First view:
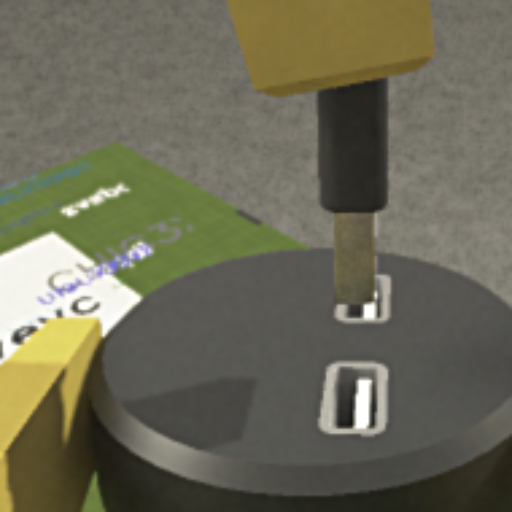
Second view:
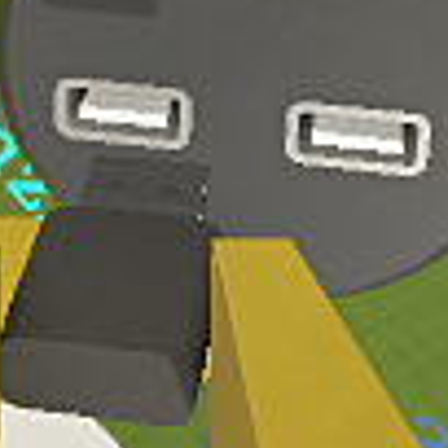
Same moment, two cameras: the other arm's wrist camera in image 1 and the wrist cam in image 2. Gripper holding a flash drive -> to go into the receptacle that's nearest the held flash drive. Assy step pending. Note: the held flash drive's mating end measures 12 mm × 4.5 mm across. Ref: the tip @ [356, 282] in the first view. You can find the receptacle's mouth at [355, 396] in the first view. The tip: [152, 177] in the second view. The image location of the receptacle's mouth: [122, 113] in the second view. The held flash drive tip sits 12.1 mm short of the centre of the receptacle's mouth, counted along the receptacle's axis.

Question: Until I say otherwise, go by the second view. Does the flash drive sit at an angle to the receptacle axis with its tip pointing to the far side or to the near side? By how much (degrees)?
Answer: 0°

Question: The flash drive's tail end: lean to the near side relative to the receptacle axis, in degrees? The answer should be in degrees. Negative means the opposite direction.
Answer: 0
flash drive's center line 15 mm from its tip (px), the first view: [355, 162]
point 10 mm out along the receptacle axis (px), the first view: [353, 319]
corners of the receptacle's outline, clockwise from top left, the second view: [65, 86], [181, 98], [179, 140], [65, 128]
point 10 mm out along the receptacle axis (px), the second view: [105, 160]
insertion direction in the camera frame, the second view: [0.18, -0.38, 0.91]
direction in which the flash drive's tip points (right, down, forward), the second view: [0.18, -0.38, 0.91]
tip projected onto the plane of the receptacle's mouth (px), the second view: [169, 119]
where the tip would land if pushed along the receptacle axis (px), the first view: [358, 372]
